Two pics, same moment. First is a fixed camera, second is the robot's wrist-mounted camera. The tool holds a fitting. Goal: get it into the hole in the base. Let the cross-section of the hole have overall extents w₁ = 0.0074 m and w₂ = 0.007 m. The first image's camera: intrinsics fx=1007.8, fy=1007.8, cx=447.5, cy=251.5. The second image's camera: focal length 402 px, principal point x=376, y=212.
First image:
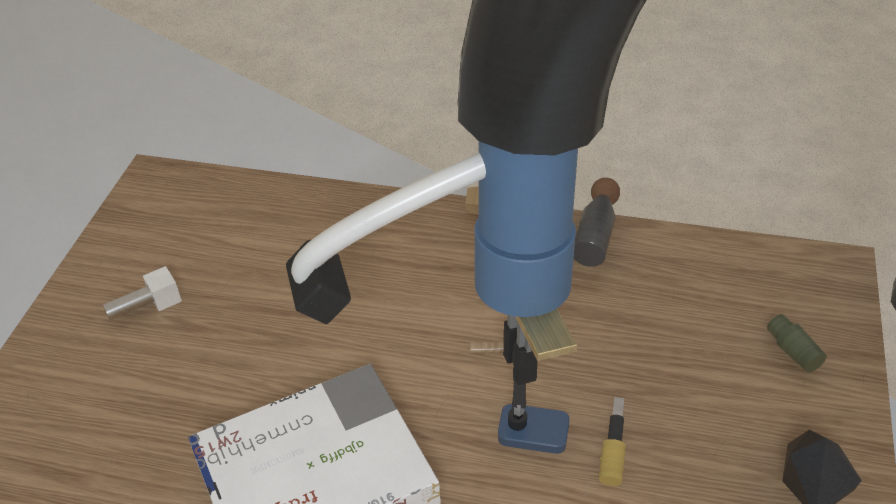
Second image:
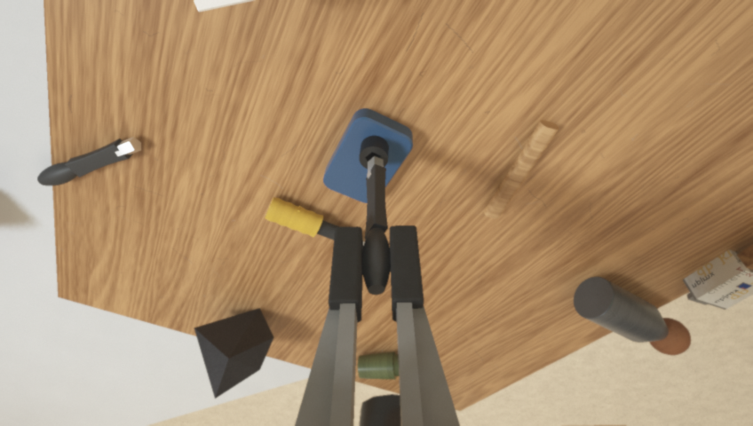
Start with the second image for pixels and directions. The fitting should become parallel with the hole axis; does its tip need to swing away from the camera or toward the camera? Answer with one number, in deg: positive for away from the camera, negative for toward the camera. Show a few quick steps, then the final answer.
Tip at x=375, y=162
50 mm back along its center line: x=376, y=248
If it were straight, that would be at x=368, y=245
The difference has a component of 2.2 px away from the camera
At about 1.85 px/mm, that's 2.2 / 1.85 = 1.2 mm
Its rear end leans asin(1.2 / 50) = 1° that way, so its tip points toward the camera
=> 1

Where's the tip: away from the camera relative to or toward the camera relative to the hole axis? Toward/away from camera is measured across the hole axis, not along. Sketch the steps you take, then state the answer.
The second image: tip at x=375, y=162, hole at x=373, y=158
The first image: tip at x=518, y=412, hole at x=517, y=415
Let g be the gap along the axis, d the offset away from the second image's camera, and s the offset to the right in the second image
s ≈ 1.2 mm
In the second image it looks 1.5 mm out along the axis: 0.59 g + 0.81 d = 1.5
In the first image it looks 0.6 mm across the axis (right is positive): 0.97 d - 0.25 s = 0.6
Solving: g = 1.3 mm, d = 0.9 mm
=> away

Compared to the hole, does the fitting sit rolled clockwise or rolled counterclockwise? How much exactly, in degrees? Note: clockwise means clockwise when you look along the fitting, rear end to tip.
counterclockwise, 2°

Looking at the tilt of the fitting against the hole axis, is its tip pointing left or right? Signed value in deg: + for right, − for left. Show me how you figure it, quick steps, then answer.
Tip at x=375, y=162
50 mm back along its center line: x=376, y=248
If it were straight, that would be at x=368, y=245
The difference has a component of 8.3 px right
At about 2.78 px/mm, that's 8.3 / 2.78 = 3.0 mm
Its rear end leans asin(3.0 / 50) = 3° that way, so its tip points left
=> -3
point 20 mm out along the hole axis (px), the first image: x=518, y=397
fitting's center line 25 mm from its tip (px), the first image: x=519, y=387
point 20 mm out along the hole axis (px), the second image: x=370, y=187
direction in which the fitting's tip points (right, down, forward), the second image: [0.00, -0.71, 0.71]
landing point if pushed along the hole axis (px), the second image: x=376, y=160
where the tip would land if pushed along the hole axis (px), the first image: x=518, y=413
